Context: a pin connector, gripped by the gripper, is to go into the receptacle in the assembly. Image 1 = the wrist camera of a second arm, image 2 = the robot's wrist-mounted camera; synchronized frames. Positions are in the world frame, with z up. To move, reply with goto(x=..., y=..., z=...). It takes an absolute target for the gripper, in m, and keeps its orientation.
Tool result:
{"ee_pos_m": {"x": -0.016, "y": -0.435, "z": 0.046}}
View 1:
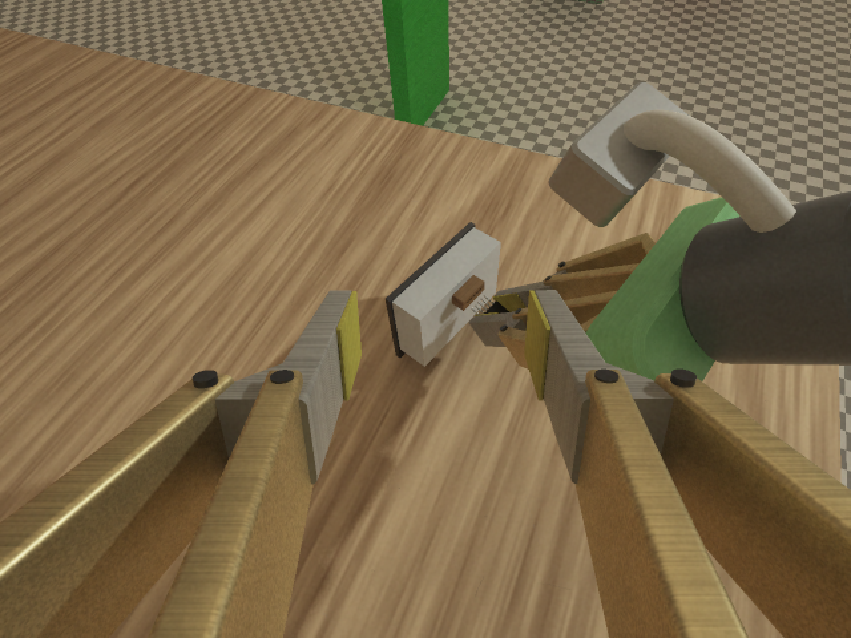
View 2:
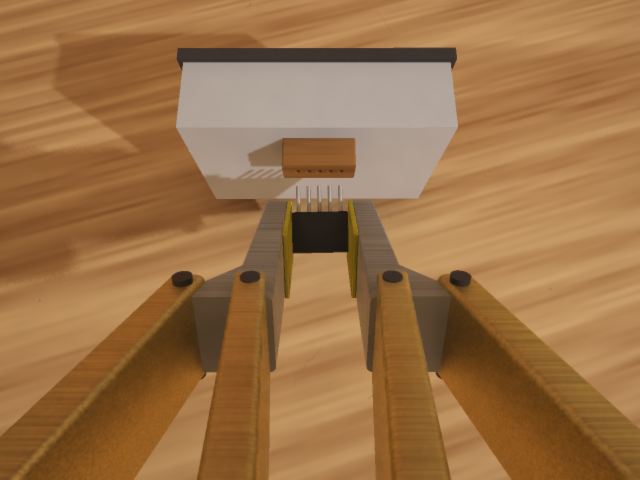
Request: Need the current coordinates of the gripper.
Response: {"x": -0.016, "y": -0.435, "z": 0.046}
